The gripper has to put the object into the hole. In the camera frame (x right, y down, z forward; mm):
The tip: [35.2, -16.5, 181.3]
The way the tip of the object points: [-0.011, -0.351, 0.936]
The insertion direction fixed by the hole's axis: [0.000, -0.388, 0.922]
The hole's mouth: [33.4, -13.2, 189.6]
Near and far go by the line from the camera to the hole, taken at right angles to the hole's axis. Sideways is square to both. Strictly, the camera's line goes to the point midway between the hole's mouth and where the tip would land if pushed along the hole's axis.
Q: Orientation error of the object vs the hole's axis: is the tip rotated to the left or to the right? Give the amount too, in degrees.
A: left, 2°
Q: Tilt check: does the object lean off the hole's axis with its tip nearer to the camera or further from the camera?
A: further
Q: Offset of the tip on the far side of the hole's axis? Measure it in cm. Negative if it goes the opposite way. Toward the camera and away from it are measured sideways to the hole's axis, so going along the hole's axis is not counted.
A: -0.45
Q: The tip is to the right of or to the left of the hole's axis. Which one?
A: right
